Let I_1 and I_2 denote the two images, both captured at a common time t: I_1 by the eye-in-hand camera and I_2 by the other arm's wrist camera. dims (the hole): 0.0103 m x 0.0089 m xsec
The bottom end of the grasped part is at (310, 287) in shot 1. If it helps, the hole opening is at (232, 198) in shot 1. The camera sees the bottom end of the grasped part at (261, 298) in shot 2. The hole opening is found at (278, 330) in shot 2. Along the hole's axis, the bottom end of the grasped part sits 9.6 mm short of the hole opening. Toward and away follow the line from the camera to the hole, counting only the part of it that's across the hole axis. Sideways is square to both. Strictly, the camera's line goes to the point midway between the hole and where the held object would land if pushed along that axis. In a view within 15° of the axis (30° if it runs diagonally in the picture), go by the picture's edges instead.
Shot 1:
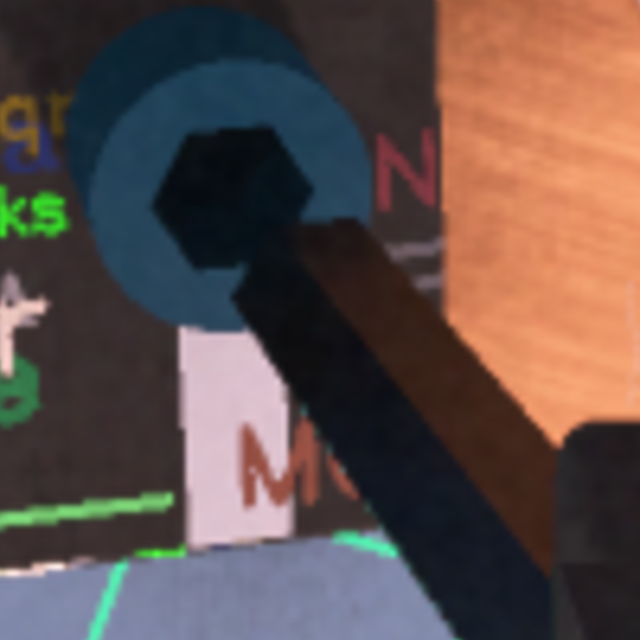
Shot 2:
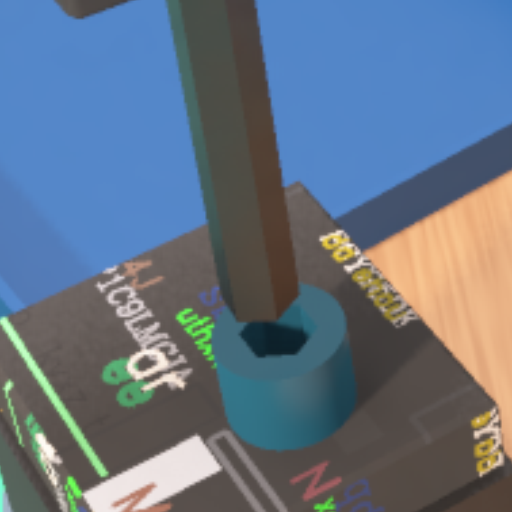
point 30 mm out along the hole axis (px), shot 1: (340, 392)
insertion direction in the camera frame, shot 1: [-0.15, -0.21, 0.97]
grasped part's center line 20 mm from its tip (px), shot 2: (242, 186)
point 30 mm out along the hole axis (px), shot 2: (246, 156)
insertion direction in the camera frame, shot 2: [0.06, 0.81, 0.58]
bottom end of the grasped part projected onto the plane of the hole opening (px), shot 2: (271, 351)
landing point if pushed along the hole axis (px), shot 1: (278, 232)
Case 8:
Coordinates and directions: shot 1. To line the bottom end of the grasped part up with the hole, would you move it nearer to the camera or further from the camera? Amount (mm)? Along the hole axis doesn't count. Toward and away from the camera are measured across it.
3 mm nearer
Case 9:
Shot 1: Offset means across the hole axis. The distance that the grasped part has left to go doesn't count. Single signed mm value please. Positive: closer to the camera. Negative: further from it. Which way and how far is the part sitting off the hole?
-3
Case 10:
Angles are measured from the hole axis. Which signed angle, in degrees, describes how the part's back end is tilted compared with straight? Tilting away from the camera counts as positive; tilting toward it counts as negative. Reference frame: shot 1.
+2°
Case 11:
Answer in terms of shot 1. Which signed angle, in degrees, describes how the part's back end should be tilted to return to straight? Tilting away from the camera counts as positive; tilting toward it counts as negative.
-2°
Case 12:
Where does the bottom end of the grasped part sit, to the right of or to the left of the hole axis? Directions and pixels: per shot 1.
right
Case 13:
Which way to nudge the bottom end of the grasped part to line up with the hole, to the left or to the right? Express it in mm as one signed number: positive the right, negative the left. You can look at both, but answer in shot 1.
-1
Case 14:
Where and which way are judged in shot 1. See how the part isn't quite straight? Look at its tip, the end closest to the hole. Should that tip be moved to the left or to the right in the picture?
Right
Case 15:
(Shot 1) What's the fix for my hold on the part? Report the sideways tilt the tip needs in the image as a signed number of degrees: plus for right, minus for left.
3°
